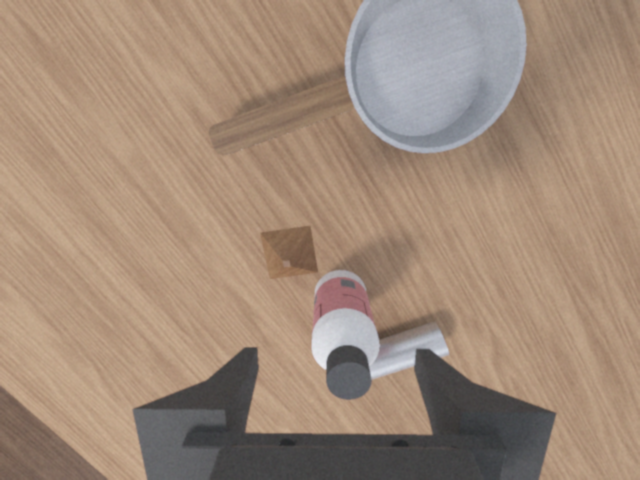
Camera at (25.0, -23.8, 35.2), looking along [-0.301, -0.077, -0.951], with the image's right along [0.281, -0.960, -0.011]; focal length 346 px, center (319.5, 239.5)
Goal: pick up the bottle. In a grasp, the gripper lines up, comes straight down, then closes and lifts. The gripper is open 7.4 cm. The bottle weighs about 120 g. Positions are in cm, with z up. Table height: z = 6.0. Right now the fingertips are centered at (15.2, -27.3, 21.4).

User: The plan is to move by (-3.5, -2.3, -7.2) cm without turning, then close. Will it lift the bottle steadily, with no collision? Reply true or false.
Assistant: true

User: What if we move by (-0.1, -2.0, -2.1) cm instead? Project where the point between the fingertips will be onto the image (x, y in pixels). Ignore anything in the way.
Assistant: (369, 344)

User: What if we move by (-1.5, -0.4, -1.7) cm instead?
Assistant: (333, 362)
